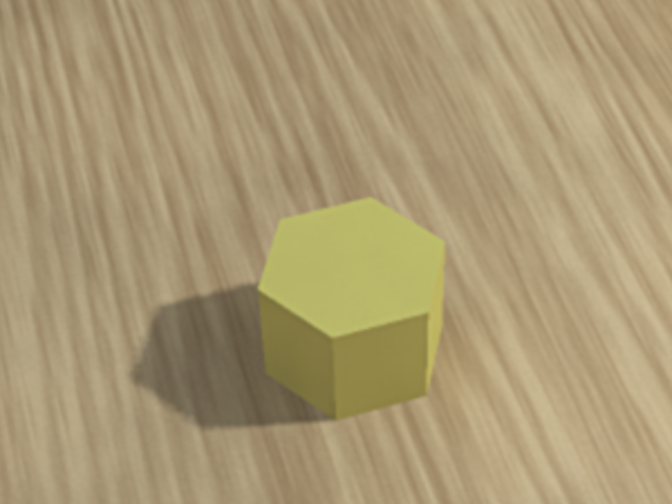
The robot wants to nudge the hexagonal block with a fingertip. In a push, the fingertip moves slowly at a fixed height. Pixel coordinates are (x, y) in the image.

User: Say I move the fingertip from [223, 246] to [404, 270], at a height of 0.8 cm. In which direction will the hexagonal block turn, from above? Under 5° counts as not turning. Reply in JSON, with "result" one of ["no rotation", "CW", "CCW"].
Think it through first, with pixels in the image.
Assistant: In the image, it goes mostly right.
The center of mass is at [353, 308]. Projected to the push's height, it's at [354, 321].
The push's line passes above the center of mass.
Pushing right, above the center of mass, turns it clockwise.
Answer: {"result": "CW"}
